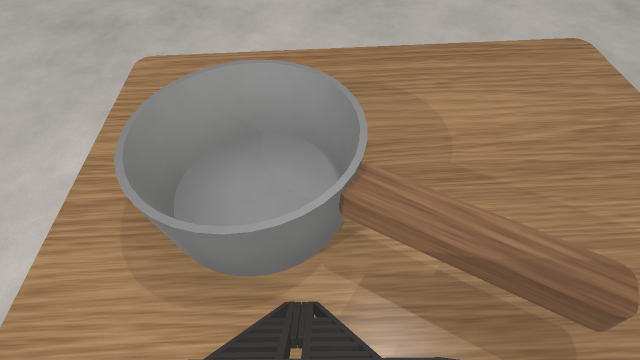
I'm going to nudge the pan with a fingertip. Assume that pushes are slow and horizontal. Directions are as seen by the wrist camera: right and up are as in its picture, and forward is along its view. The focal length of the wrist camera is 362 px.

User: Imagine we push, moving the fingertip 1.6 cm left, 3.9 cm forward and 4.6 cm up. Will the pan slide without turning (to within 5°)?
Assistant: Yes.

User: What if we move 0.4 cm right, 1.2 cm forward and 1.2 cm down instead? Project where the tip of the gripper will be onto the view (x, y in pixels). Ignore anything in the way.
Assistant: (313, 323)
